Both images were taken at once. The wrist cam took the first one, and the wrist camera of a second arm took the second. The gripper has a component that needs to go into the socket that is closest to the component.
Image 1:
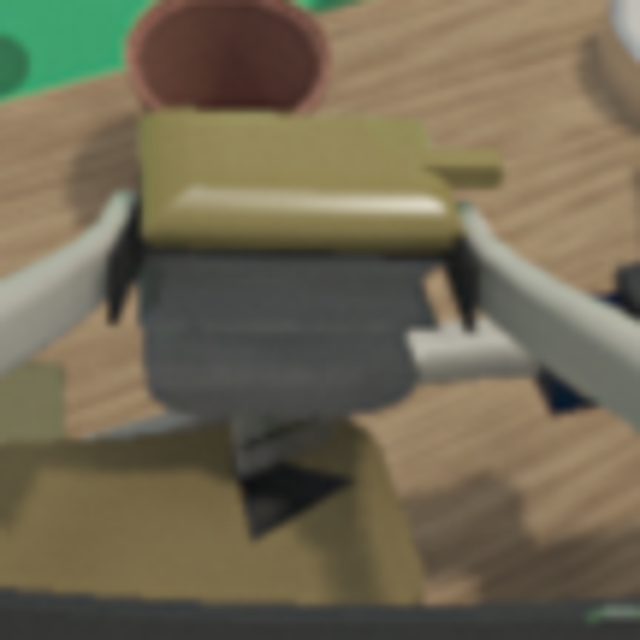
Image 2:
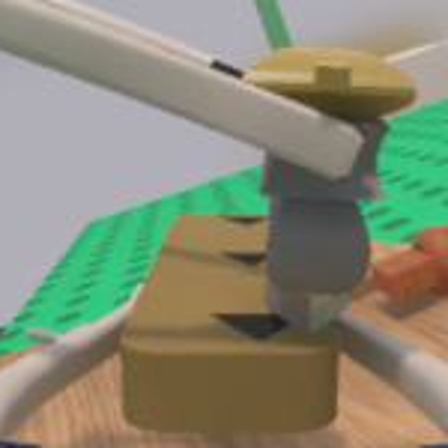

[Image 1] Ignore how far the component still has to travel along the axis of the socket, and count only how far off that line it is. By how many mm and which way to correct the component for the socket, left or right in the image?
2.0 mm right
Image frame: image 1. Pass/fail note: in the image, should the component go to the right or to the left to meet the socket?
To the right
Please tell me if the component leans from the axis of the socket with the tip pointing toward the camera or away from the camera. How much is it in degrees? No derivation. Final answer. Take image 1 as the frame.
3° toward
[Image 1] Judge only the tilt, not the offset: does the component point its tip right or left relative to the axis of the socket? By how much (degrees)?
4° left
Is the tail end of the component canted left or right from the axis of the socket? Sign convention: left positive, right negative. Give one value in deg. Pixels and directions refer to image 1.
-4
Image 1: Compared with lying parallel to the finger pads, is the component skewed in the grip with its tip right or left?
Left
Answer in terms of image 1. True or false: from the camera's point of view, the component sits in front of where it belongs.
False
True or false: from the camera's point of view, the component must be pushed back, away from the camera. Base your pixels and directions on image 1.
False
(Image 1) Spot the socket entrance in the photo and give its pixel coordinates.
[279, 489]
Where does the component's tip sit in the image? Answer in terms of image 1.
[265, 440]
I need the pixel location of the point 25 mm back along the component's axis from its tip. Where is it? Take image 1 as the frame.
[280, 308]
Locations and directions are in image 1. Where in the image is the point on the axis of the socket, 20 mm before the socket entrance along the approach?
[280, 389]
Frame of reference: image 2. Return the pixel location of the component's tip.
[306, 317]
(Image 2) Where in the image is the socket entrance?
[258, 322]
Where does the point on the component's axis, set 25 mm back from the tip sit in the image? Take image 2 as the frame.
[315, 193]
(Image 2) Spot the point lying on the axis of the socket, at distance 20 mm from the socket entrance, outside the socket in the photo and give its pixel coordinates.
[259, 222]
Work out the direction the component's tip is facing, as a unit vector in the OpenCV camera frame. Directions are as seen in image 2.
[-0.03, 0.99, 0.12]
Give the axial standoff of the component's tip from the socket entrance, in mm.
0.9
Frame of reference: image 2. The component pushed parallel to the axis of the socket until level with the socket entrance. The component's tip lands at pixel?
[306, 321]
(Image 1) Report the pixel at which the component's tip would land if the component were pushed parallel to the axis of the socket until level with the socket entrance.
[265, 445]
